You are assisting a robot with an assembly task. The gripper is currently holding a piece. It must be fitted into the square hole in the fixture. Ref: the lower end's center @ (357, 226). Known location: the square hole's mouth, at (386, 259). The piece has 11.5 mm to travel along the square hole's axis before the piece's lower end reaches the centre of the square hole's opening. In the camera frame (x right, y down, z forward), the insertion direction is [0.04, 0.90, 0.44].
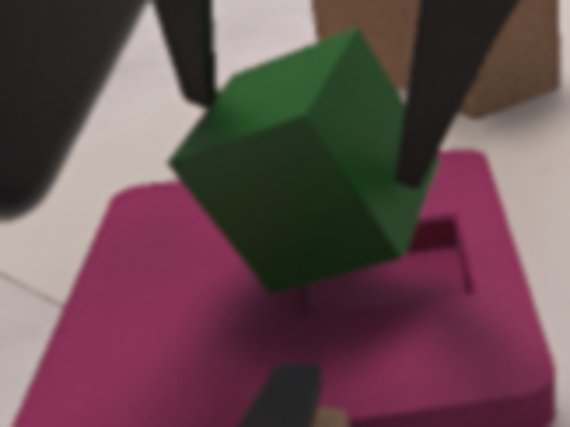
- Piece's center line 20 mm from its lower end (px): (311, 159)
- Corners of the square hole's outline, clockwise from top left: (309, 231), (454, 214), (472, 291), (306, 313)
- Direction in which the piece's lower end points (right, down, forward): [0.43, 0.76, 0.49]
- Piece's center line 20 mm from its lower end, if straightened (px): (347, 147)
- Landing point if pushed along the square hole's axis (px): (363, 268)
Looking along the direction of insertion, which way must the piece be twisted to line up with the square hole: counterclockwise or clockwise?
counterclockwise
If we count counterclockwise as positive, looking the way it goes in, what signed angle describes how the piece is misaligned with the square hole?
-21°
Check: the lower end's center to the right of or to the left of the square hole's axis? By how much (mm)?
5.6 mm left
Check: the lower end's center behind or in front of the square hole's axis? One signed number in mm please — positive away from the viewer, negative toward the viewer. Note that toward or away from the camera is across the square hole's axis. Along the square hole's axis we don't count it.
-2.5
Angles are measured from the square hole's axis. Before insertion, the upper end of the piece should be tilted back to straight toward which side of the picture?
Right
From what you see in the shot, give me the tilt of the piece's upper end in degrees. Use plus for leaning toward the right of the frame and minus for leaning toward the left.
-24°
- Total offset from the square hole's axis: 6.1 mm
